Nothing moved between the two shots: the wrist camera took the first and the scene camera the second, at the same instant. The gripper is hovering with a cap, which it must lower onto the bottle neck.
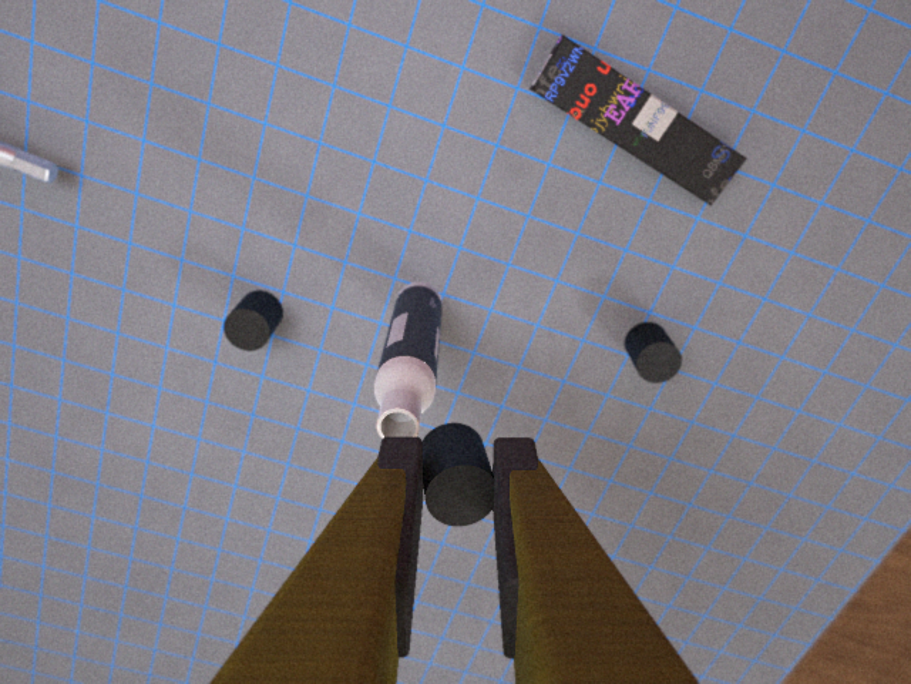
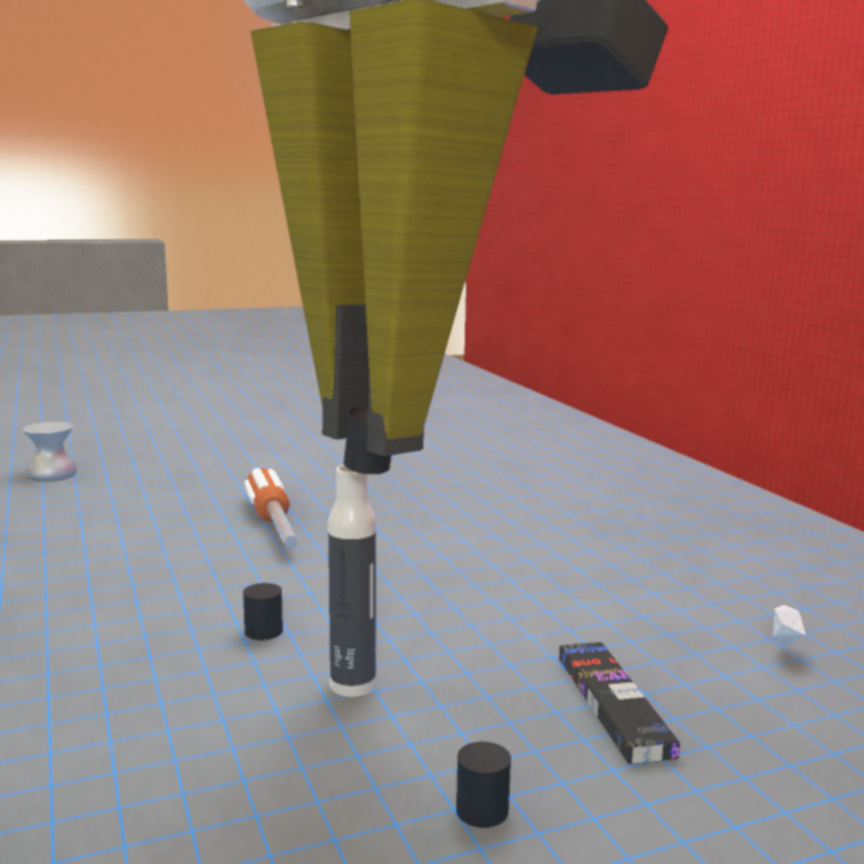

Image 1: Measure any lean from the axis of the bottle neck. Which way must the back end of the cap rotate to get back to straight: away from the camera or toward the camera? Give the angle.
Away from the camera, 3°
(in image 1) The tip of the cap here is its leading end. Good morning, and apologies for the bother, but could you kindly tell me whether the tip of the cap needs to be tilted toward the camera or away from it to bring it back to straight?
Toward
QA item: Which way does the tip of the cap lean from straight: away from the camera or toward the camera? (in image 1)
The tip leans 3° away from the camera.
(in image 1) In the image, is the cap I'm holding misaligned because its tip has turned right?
No
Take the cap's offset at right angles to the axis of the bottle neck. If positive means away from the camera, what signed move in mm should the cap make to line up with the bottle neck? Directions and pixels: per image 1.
-2.1 mm
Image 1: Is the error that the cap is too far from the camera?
Yes
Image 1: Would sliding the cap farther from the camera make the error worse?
Yes
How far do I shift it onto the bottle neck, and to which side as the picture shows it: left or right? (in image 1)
12.9 mm to the left
